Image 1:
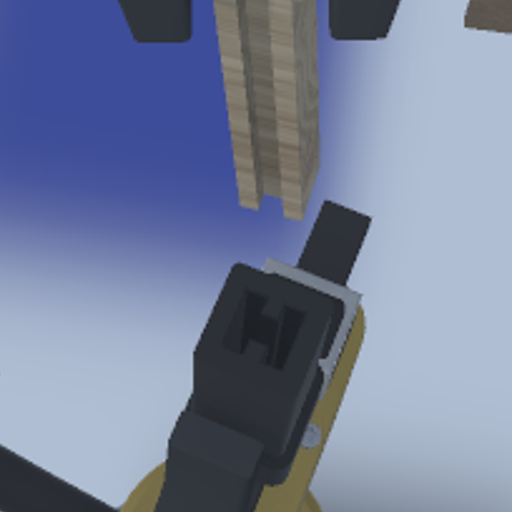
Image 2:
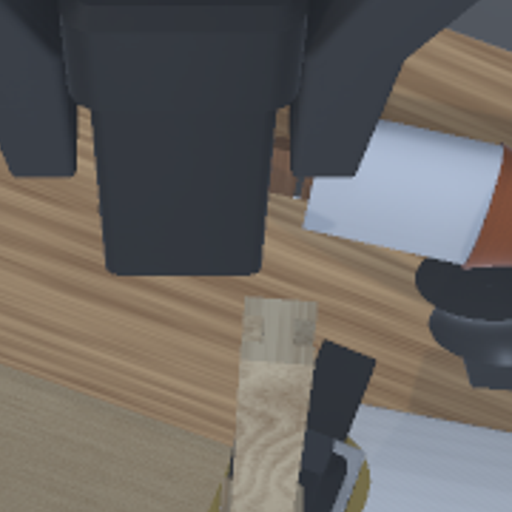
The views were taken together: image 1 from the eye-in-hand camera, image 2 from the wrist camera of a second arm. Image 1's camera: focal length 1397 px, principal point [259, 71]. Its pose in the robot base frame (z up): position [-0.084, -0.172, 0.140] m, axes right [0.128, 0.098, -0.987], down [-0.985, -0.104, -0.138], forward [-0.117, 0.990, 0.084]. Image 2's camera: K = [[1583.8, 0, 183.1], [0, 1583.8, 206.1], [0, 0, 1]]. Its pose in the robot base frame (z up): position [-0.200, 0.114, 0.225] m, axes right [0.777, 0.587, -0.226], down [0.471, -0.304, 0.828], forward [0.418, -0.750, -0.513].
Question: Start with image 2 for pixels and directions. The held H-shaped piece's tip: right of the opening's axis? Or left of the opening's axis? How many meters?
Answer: right, 0.010 m

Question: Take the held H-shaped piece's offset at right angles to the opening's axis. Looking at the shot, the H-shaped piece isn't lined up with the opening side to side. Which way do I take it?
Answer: Left

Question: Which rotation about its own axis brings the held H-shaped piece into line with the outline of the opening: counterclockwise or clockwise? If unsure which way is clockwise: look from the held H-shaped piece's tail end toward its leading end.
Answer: clockwise

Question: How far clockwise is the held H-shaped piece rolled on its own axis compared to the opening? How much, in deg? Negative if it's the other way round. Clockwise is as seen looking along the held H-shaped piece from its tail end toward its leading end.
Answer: -5

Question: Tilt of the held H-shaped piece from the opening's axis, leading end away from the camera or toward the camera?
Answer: away

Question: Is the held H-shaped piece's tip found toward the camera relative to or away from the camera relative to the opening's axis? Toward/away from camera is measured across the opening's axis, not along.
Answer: toward

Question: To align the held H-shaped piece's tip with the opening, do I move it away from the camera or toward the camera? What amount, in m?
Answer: away, 0.003 m
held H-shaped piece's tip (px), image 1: [280, 185]
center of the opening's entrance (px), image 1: [264, 328]
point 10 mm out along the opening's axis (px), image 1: [269, 301]
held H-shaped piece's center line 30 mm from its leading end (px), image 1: [270, 50]
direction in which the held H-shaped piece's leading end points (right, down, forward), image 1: [0.05, 0.53, 0.85]
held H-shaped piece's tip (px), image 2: [279, 330]
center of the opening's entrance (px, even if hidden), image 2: [183, 206]
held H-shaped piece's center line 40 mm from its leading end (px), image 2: [263, 490]
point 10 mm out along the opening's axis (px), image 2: [183, 254]
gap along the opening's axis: 0.021 m
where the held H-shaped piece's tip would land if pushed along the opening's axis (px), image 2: [291, 237]
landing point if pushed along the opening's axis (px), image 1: [270, 253]
